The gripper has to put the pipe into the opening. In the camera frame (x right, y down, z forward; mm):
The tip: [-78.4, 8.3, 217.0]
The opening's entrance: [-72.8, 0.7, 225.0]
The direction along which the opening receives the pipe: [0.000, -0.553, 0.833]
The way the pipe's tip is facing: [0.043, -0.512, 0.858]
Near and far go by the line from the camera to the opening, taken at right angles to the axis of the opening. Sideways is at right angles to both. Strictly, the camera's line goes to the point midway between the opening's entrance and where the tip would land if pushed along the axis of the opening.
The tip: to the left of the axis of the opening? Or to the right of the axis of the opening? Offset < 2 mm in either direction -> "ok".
left

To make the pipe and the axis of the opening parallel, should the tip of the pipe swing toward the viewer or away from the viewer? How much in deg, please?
toward, 1°

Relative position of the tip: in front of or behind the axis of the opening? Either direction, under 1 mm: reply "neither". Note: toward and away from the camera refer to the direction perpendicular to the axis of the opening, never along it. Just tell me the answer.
behind
